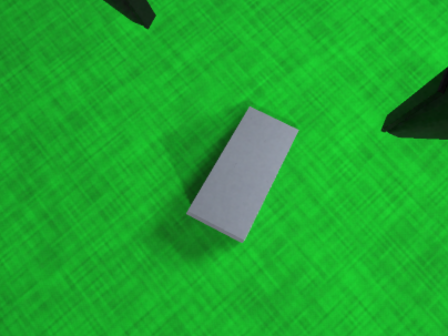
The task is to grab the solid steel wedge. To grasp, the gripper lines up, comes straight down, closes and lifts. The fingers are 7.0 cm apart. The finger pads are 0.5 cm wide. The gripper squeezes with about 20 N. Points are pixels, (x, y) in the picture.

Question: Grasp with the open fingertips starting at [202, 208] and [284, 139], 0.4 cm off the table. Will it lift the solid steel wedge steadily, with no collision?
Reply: No.
